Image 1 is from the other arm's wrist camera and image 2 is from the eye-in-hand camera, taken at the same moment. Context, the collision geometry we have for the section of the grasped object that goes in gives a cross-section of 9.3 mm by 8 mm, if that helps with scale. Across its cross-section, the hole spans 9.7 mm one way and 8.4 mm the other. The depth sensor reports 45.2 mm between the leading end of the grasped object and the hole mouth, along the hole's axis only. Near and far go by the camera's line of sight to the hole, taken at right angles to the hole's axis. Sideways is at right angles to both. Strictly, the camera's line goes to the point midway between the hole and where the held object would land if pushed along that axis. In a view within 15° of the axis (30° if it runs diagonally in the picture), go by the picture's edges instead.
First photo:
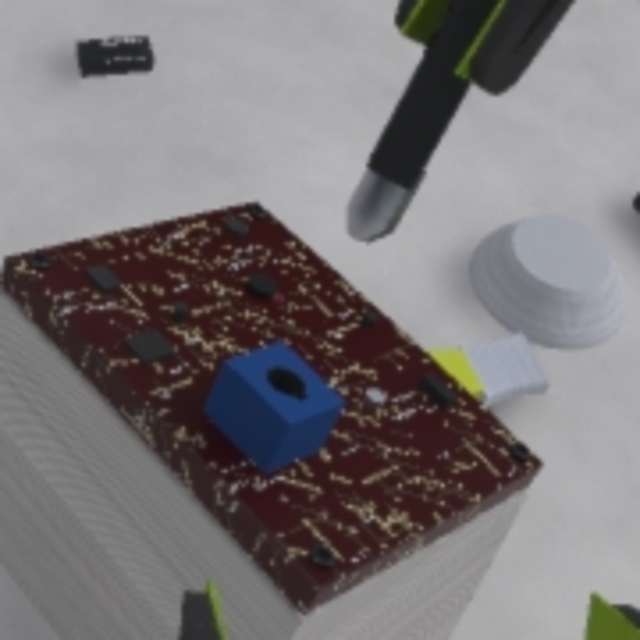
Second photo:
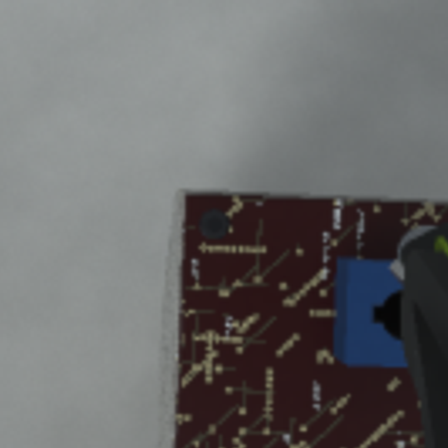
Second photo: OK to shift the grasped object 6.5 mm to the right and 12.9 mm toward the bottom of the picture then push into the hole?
No. Swing the grasped object's rear end 9° toward the top of the picture, pivoting on its tip. Twist it 32° clockwise, as seen from its rear end. Then make that move, and slide it straight in.
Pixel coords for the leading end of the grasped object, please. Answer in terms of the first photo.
(356, 236)
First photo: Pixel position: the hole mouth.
(286, 381)
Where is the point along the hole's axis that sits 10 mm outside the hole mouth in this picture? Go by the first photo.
(303, 345)
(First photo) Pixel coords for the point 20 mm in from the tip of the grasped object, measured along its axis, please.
(409, 139)
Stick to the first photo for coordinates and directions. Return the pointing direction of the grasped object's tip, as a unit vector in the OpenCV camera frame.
[-0.34, 0.72, 0.61]
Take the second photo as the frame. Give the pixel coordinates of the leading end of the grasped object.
(420, 248)
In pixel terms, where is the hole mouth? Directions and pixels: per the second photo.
(406, 315)
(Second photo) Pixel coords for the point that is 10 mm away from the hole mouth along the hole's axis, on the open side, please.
(418, 320)
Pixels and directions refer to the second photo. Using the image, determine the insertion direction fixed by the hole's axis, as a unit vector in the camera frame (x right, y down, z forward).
[0.04, 0.05, 1.00]
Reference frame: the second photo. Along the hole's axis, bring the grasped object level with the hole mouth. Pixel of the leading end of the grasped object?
(367, 239)
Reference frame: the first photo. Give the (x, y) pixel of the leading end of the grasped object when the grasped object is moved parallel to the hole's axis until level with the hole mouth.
(267, 419)
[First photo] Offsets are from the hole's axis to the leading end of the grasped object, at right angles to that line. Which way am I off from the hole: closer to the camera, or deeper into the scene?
Closer to the camera.
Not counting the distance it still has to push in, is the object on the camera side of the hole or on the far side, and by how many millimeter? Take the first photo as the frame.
On the camera side, 14.4 mm.
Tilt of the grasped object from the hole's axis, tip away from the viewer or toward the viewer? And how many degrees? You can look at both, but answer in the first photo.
Toward, 8°
